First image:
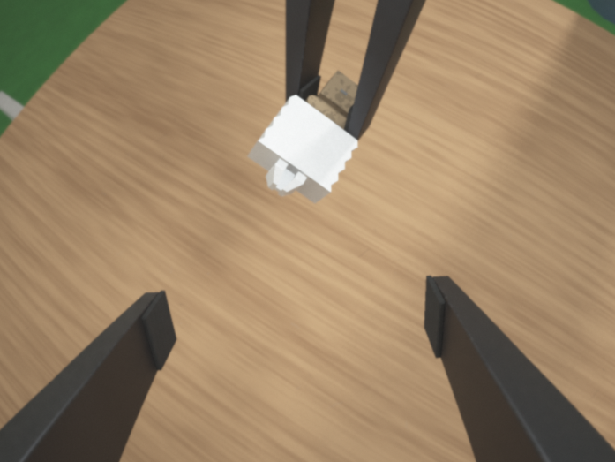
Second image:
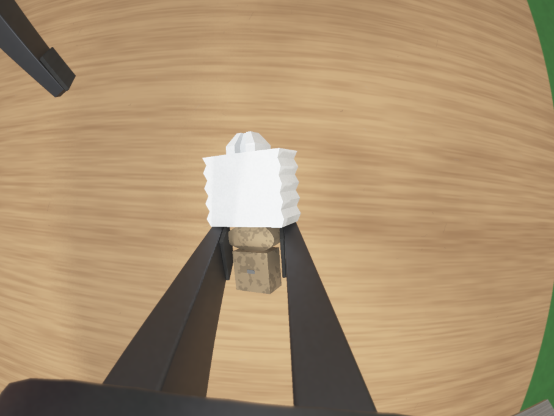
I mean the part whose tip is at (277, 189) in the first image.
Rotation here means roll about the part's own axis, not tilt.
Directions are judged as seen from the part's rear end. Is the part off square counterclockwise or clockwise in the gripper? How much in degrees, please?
25° counterclockwise
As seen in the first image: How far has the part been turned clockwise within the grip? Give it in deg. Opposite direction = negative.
25
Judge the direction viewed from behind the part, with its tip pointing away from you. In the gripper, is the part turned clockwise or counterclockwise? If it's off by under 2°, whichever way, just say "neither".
Counterclockwise
